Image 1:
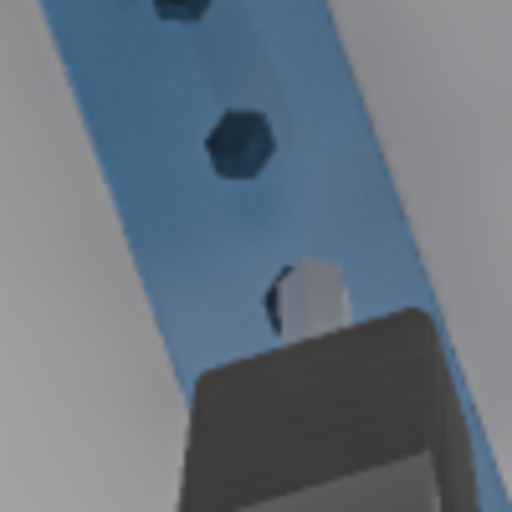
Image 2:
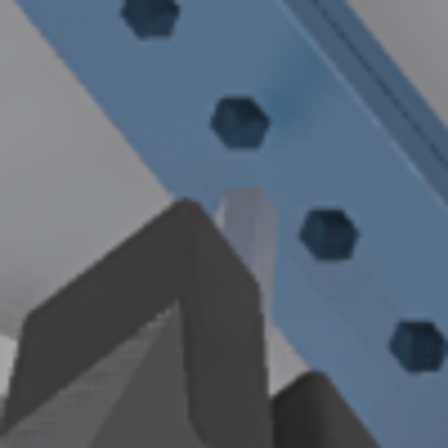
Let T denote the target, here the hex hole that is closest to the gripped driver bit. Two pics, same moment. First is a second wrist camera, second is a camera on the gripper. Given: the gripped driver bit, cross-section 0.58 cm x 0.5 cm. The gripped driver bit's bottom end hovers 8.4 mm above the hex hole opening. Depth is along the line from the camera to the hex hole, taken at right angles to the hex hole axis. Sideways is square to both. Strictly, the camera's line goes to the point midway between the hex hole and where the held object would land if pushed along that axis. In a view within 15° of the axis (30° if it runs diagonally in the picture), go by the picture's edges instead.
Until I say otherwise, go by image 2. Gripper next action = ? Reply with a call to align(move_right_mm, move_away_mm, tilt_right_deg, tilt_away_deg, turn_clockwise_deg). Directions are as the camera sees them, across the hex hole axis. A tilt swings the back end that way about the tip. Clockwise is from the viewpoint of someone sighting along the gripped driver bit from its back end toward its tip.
align(-3.5, -3.0, -5, 11, -3)
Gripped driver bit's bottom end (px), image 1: (312, 289)
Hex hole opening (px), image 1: (298, 301)
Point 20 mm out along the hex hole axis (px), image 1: (366, 419)
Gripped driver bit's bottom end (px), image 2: (246, 213)
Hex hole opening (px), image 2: (239, 123)
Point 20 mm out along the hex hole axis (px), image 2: (191, 247)
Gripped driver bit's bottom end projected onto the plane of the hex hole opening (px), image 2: (263, 162)
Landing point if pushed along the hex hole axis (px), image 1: (287, 247)
